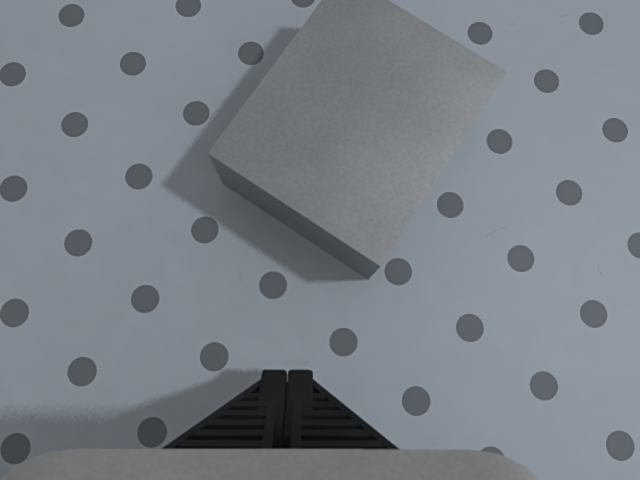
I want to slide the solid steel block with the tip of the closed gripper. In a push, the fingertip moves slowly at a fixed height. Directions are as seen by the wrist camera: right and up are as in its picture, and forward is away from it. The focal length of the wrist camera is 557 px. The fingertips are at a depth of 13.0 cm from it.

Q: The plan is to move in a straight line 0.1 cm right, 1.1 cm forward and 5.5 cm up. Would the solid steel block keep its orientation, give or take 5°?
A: No.

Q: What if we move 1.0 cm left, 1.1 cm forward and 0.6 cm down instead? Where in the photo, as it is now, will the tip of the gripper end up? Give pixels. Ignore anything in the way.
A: [249, 393]
